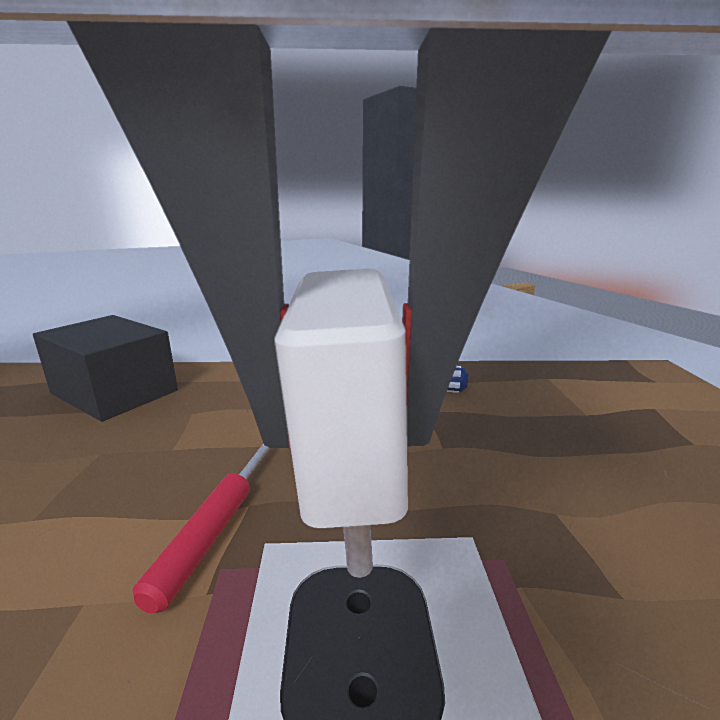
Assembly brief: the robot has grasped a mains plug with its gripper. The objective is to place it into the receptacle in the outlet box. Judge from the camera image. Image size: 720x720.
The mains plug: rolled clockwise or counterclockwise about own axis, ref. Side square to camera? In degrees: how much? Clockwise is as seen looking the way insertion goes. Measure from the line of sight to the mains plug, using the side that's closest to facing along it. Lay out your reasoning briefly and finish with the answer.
Across its tip, its midline runs from [347, 526] to [369, 525]
Square to the camera, that would run from [347, 527] to [369, 525]
So it's rolled about 2° clockwise
Answer: Clockwise, 2 deg
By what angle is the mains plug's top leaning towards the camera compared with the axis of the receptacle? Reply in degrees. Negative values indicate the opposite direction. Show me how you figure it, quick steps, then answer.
Tip at [358, 526]
30 mm back along its center line: [347, 385]
If it were straight, that would be at [359, 383]
The difference has a component of 1.7 px towards the camera
At about 2.67 px/mm, that's 1.7 / 2.67 = 0.6 mm
Its top leans asin(0.6 / 30) = 1° that way, so its tip points away from the camera
Answer: +1
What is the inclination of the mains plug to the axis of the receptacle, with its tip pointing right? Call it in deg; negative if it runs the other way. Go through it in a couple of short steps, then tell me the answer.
Tip at [358, 526]
30 mm back along its center line: [347, 385]
If it were straight, that would be at [359, 383]
The difference has a component of 11.7 px left
At about 6.15 px/mm, that's 11.7 / 6.15 = 1.9 mm
Its top leans asin(1.9 / 30) = 4° that way, so its tip points right
Answer: +4
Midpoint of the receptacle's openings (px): [360, 641]
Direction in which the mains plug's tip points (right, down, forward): [0.06, 0.91, 0.40]
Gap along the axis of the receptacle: 30.7 mm
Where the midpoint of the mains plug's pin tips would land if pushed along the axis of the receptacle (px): [357, 635]
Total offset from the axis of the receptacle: 1.3 mm
